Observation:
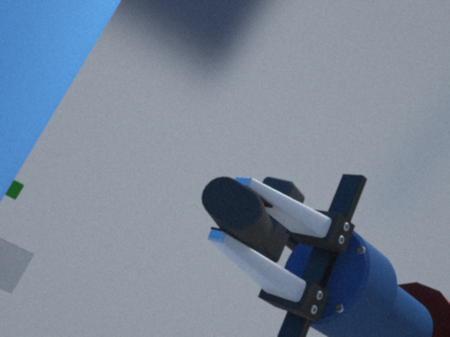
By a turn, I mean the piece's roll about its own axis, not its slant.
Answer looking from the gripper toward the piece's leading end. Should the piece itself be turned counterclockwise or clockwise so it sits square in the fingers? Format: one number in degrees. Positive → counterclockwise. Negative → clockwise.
-12
